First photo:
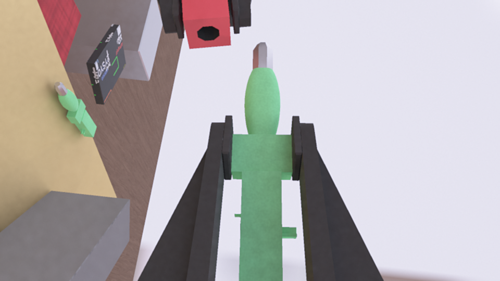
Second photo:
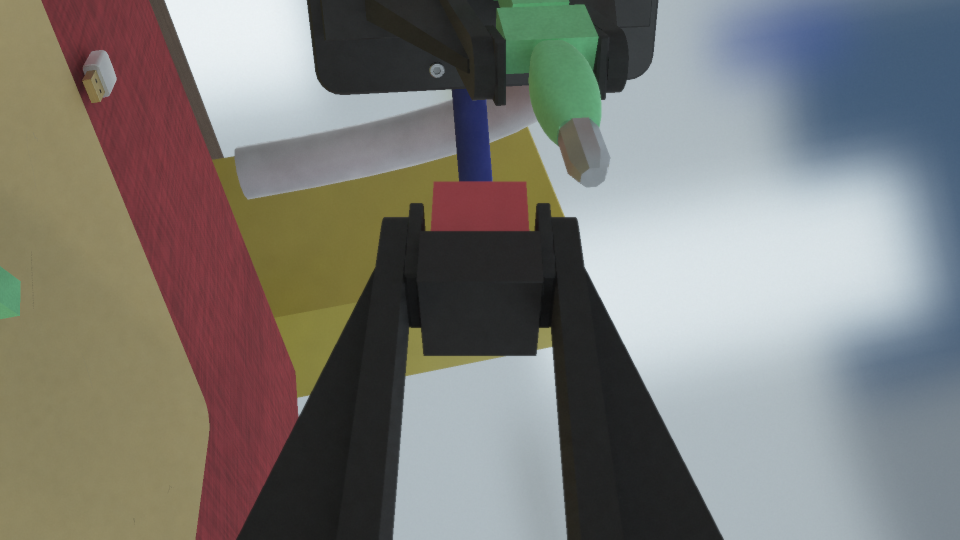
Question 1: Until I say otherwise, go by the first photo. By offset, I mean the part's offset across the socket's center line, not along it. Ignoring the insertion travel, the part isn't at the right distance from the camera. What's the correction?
Bring it closer to the camera.
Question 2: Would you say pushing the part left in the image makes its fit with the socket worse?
No
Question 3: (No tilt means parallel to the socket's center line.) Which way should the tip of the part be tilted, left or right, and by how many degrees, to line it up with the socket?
Left, 7.5 degrees
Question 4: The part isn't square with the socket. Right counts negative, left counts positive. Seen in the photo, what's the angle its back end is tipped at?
7.5°
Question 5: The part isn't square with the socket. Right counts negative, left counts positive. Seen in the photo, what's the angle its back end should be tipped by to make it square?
-7.5°
